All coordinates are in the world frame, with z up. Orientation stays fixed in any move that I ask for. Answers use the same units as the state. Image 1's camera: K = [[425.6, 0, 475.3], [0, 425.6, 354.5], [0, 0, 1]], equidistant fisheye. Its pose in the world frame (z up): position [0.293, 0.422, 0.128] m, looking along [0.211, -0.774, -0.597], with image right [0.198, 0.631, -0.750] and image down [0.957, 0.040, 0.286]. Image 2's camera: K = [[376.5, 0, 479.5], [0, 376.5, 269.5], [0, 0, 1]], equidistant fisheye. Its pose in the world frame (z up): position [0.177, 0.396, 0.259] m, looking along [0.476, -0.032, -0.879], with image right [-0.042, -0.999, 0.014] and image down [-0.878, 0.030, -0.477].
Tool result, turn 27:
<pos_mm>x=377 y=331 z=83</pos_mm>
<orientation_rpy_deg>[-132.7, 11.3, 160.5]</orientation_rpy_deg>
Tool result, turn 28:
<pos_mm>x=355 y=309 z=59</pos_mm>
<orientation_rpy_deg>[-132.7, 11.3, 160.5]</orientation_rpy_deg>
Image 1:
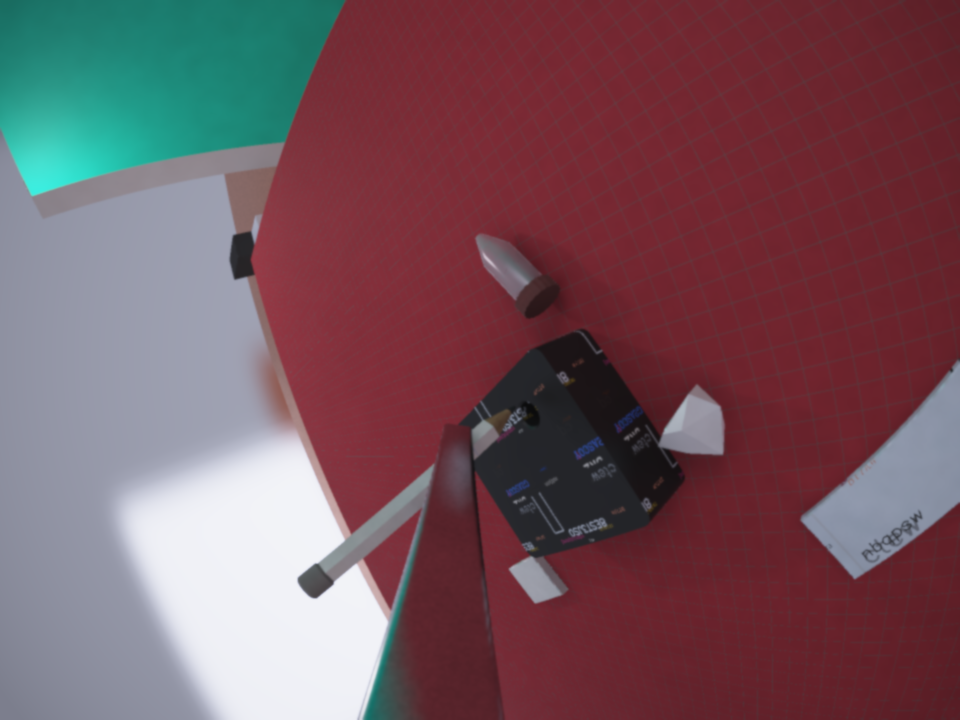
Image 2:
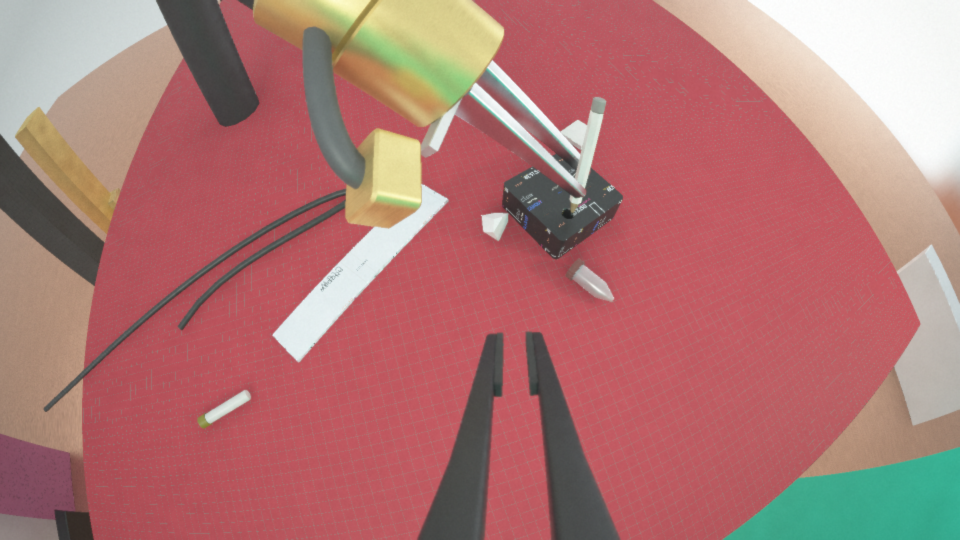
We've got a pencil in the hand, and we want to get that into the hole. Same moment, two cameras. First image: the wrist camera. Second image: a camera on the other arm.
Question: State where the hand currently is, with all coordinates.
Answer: x=355 y=309 z=59
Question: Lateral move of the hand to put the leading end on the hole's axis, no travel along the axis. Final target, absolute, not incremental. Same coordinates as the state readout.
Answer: x=360 y=310 z=59
